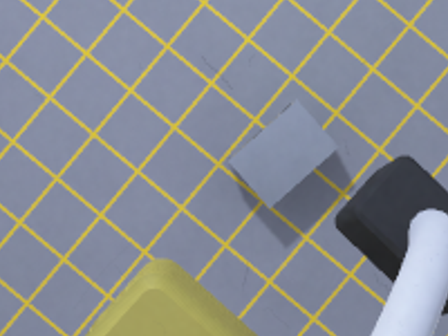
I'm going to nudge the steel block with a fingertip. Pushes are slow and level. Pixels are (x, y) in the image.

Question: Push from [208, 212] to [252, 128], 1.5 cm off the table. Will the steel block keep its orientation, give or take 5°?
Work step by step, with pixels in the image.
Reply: In the image, it goes mostly up.
The center of mass is at [282, 153].
The push's line passes left of the center of mass.
Pushing up, left of the center of mass, turns it clockwise.
Answer: No.
